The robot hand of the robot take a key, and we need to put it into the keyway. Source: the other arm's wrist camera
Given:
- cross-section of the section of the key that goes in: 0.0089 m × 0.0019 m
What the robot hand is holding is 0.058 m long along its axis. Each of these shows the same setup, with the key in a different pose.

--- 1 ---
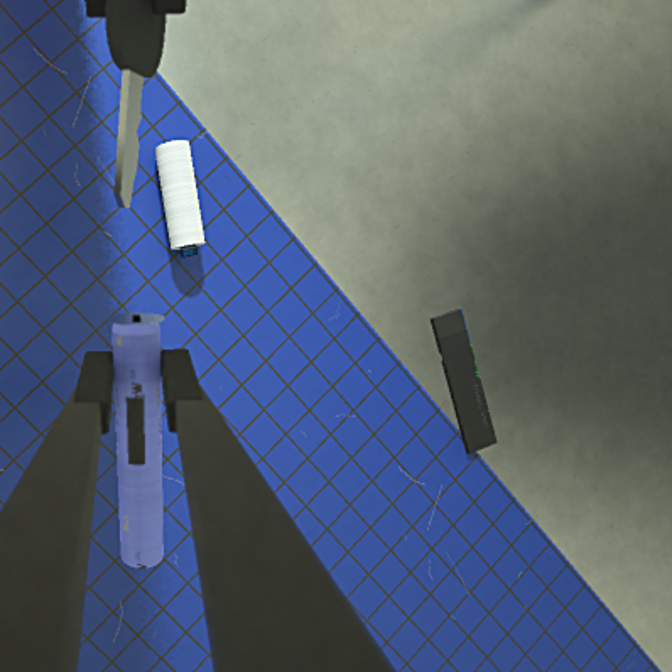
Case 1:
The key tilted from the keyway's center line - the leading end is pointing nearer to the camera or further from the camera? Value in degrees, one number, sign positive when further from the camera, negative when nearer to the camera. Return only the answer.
2
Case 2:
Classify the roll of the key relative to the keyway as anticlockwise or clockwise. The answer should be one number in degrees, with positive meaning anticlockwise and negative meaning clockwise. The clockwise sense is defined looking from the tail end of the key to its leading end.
-24
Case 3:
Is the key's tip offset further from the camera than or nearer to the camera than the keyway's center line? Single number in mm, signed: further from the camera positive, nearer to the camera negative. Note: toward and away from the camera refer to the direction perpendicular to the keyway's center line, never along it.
2.5
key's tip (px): (123, 207)
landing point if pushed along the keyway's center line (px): (127, 317)

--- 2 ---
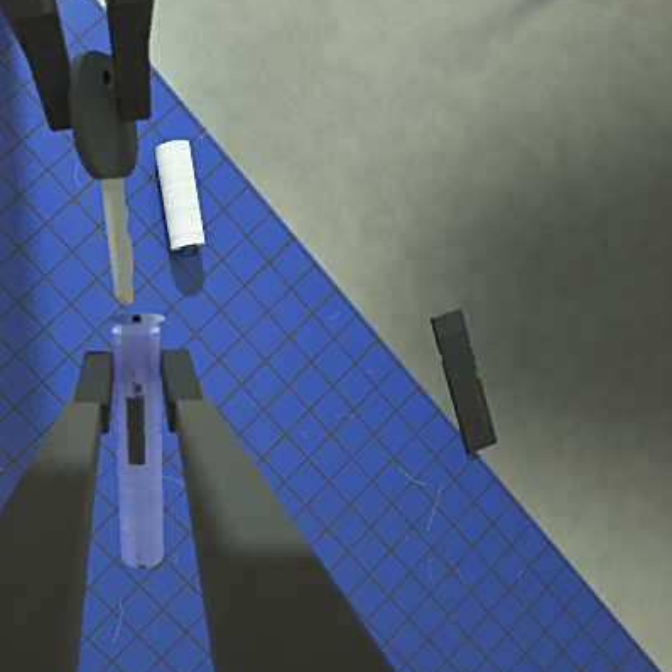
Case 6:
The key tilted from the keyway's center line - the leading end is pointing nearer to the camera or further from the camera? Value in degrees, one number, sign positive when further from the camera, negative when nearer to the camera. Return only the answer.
0
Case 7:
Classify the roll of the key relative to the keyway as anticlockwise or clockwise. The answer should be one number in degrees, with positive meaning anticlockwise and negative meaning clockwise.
-25
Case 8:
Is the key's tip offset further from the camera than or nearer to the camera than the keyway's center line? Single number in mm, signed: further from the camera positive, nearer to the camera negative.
-2.7
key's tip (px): (127, 303)
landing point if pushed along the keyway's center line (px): (128, 321)

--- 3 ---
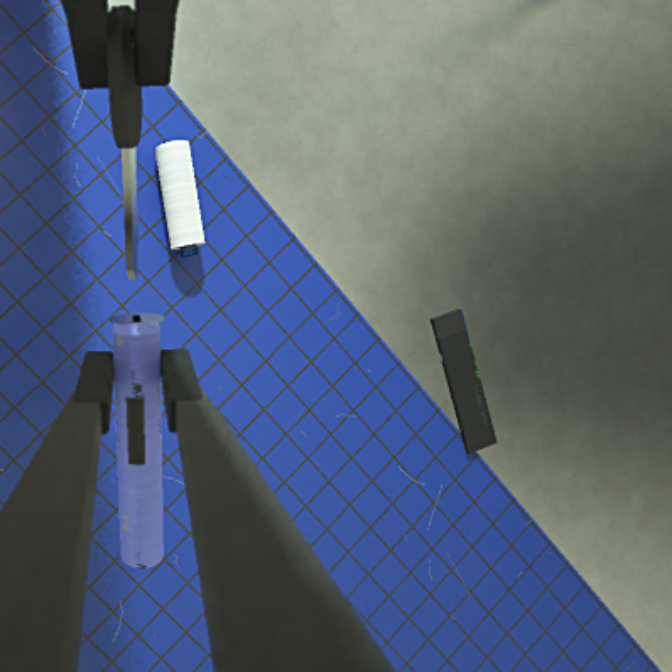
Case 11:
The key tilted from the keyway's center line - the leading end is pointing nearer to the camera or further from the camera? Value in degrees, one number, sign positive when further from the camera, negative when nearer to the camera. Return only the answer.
8
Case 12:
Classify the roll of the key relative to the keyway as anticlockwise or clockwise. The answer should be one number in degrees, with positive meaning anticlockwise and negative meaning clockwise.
-9
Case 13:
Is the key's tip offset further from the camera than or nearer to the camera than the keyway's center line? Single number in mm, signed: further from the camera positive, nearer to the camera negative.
-4.4
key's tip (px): (133, 277)
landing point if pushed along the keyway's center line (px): (134, 322)

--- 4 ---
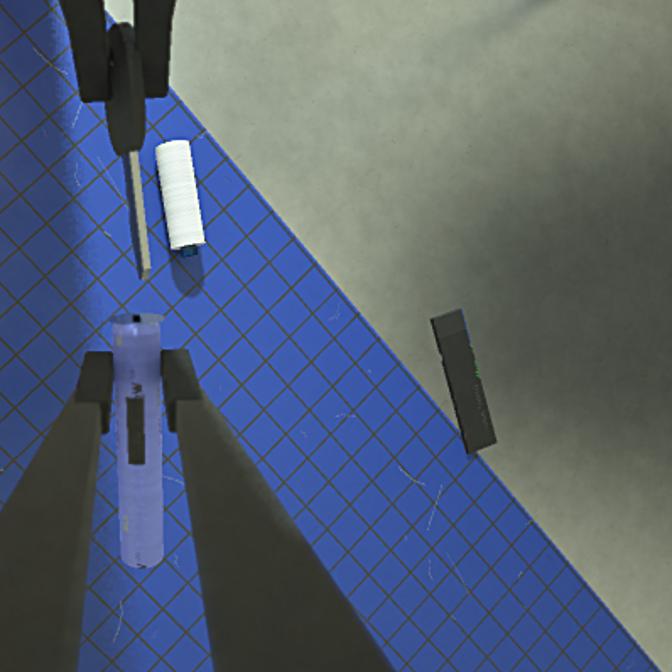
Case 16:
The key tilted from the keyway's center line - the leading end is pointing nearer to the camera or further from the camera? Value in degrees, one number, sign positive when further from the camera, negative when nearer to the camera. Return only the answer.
0
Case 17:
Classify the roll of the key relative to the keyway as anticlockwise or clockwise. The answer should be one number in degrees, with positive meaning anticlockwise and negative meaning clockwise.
14
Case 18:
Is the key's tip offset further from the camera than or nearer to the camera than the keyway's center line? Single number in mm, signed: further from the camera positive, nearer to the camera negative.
0.1
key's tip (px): (143, 278)
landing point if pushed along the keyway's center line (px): (144, 318)

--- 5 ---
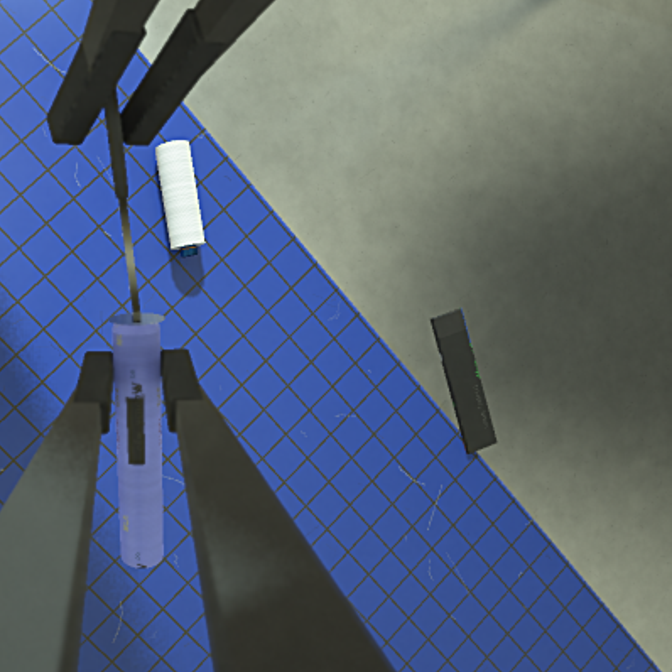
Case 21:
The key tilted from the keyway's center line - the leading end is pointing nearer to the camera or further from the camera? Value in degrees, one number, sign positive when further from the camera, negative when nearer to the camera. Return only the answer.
0
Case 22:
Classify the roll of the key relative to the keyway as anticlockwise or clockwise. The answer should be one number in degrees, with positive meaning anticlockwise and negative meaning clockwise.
2
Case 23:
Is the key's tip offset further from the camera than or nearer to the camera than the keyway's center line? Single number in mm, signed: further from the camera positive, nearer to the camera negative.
-2.5
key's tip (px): (137, 319)
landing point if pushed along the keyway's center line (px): (137, 320)

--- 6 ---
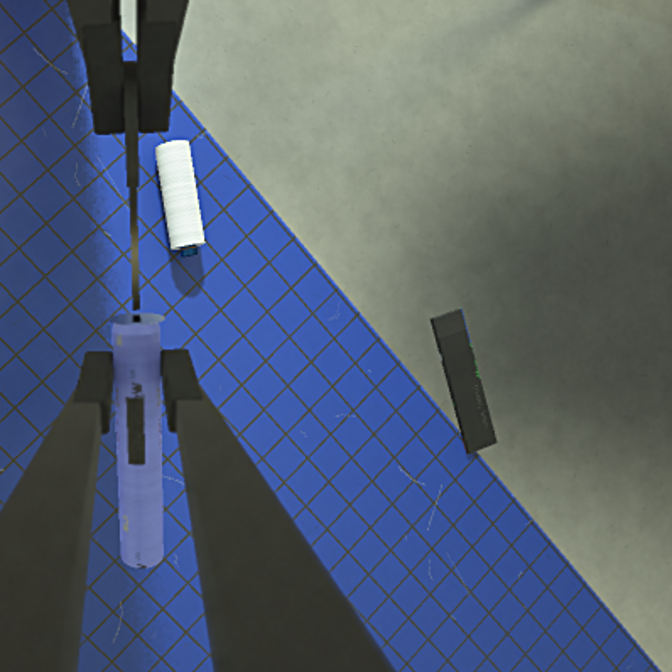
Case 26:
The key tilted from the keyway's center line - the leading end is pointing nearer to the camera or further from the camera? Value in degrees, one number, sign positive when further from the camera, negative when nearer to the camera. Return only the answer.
0
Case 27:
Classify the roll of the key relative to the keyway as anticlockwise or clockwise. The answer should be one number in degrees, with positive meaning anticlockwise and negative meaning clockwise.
0
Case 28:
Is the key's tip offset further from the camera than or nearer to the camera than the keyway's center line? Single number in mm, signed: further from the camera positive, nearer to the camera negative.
0.0
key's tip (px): (136, 309)
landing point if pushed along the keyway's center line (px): (136, 318)

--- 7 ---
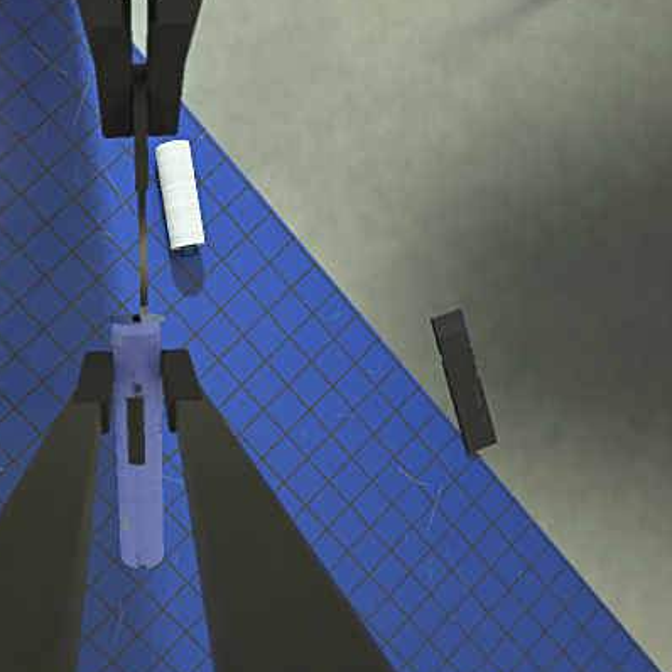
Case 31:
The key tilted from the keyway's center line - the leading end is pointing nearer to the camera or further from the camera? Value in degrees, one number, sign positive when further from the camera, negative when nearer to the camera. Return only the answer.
0
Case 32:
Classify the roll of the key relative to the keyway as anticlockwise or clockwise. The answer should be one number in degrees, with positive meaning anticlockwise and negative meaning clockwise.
0
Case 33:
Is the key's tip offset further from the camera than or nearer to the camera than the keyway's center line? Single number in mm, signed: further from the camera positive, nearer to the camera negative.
-2.0
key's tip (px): (144, 314)
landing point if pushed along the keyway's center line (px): (144, 320)
